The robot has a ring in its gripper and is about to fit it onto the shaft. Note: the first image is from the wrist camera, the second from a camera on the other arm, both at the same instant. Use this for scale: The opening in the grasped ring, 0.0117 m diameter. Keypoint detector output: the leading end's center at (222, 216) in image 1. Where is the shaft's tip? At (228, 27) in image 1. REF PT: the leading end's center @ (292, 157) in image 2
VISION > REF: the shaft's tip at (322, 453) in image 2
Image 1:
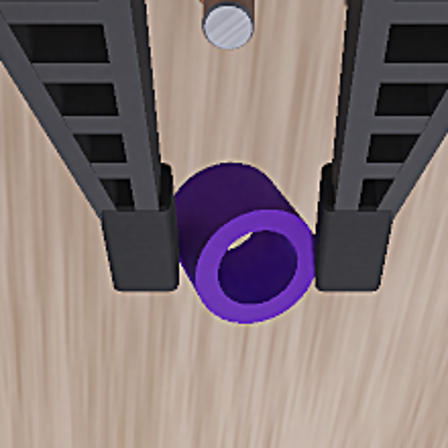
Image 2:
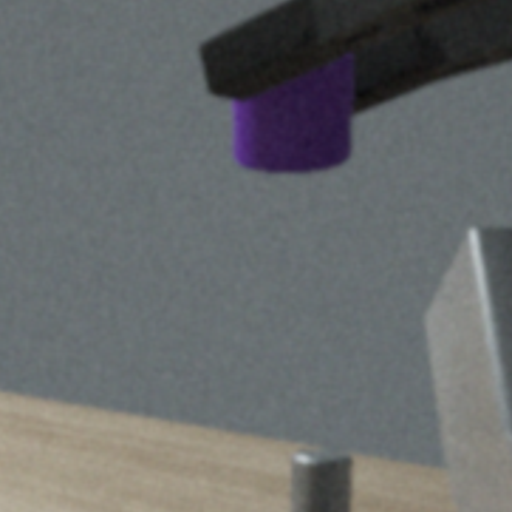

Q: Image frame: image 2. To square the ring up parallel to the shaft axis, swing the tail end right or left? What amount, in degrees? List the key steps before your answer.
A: Leading end at (292, 157)
10 mm back along its center line: (292, 91)
If it were straight, that would be at (294, 90)
The difference has a component of 1.8 px left
At about 6.65 px/mm, that's 1.8 / 6.65 = 0.3 mm
Its tail end leans asin(0.3 / 10) = 2° that way, so its leading end points right
=> Right, 2°
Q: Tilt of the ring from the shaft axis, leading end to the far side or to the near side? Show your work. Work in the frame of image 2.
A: If it were straight, the ring would be seen about 95° from end-on
It's seen about 74° from end-on
Its tail end leans 95 - 74 = 21° to the near side, so its leading end points to the far side
=> Far side
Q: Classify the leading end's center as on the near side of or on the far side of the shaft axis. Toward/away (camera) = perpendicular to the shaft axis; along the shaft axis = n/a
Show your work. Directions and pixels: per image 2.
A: Image 2: leading end at (292, 157), shaft at (322, 453)
Image 1: leading end at (222, 216), shaft at (228, 27)
Let g be the gap along the axis, d the offset away from image 2's camera, and s the offset to the right in image 2
s ≈ -6.3 mm
In image 2 it looks 45.0 mm out along the axis: 0.98 g + 0.19 d = 45.0
In image 1 it looks 0.0 mm across the axis (right is positive): -0.86 d - 0.52 s = 0.0
Solving: g = 45.2 mm, d = 3.8 mm
=> Far side
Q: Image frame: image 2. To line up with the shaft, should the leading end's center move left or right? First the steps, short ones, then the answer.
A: Leading end at (292, 157), shaft at (322, 453)
Gap along the axis ≈ 45.1 mm
Pushed straight on, it lands at (281, 447)
Its miss has a component of 40.9 px left
Scale that way ≈ 6.46 px/mm
Offset = 40.9 / 6.46 = 6.3 mm
=> Right
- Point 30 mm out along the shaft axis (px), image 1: (225, 119)
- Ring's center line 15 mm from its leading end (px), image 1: (256, 265)
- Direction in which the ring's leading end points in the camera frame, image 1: [-0.32, -0.50, 0.80]
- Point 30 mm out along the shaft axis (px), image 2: (330, 257)
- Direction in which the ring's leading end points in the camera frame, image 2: [0.06, 0.89, 0.45]
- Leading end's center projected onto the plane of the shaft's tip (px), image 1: (227, 65)
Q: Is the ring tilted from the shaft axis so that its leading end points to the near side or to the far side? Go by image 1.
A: Far side
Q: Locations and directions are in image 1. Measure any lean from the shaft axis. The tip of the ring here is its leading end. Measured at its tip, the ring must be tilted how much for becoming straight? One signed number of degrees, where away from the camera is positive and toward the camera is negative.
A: -10°
